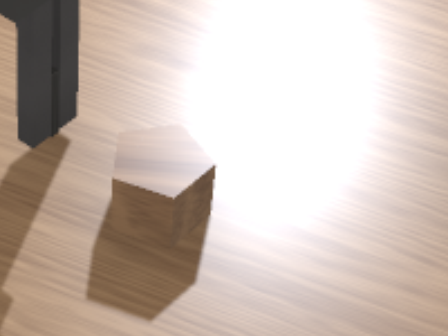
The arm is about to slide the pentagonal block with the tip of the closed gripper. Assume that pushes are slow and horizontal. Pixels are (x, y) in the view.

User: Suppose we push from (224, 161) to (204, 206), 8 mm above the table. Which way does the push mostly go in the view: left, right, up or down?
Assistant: down

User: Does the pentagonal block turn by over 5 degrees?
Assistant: Yes.
